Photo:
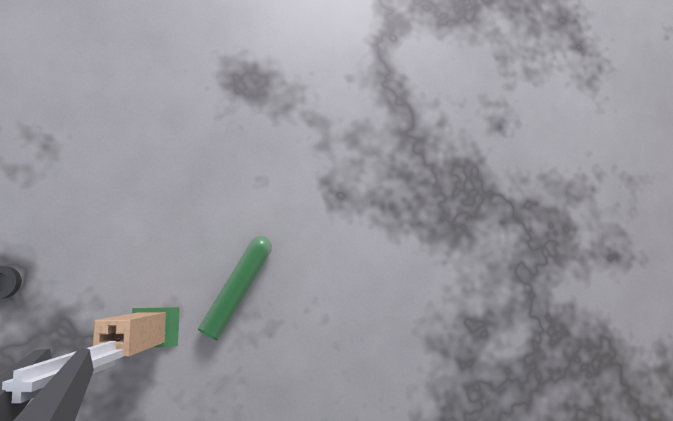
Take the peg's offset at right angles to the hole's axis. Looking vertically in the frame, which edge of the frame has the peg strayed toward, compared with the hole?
The bottom edge
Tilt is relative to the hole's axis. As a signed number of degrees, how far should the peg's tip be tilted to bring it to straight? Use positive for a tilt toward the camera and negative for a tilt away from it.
-7°
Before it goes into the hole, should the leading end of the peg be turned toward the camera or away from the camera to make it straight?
away
